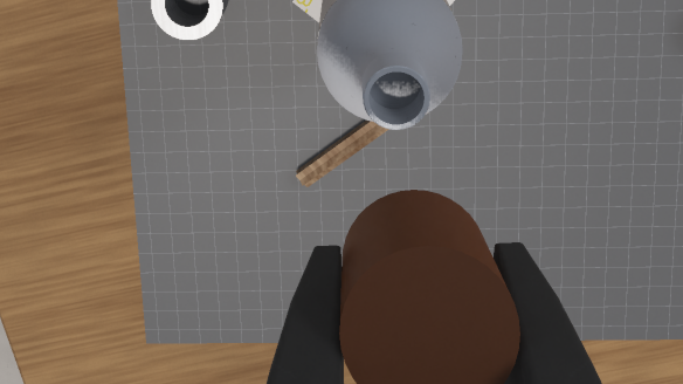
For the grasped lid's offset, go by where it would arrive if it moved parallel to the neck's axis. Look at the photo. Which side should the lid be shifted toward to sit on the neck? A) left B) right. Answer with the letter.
B
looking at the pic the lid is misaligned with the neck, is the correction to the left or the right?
to the right
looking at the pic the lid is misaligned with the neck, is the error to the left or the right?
to the left
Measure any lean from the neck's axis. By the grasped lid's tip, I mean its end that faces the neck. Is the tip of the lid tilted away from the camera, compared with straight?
Yes
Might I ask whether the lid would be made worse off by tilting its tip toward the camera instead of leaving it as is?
No
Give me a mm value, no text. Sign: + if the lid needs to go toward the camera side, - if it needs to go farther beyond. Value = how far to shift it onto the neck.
-5.3
